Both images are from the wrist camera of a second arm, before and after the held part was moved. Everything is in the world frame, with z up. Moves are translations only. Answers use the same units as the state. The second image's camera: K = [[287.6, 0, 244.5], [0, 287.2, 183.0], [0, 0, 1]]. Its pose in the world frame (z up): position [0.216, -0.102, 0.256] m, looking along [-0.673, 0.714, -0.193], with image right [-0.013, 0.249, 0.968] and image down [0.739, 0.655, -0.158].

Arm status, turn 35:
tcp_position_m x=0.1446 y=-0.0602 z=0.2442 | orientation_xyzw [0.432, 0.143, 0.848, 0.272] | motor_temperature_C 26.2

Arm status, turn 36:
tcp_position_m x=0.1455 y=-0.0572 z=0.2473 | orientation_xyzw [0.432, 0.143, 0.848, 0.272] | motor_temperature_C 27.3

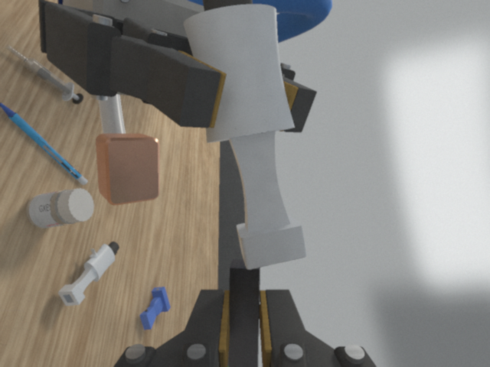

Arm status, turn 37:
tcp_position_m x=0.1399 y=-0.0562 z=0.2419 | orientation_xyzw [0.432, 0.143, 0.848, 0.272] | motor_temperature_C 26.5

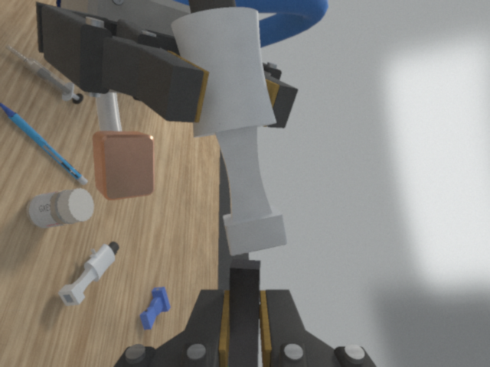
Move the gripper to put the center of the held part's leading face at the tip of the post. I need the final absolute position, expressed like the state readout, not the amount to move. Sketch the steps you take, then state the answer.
Now at x=0.1399 y=-0.0562 z=0.2419
Move by x=0.0056 y=0.0033 z=-0.0044
x: 0.1399 + 0.0056 = 0.1455
y: -0.0562 + 0.0033 = -0.0529
z: 0.2419 - 0.0044 = 0.2375
Answer: x=0.1455 y=-0.0529 z=0.2375
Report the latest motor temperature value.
26.5 C
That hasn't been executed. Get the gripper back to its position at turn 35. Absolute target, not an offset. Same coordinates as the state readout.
x=0.1446 y=-0.0602 z=0.2442
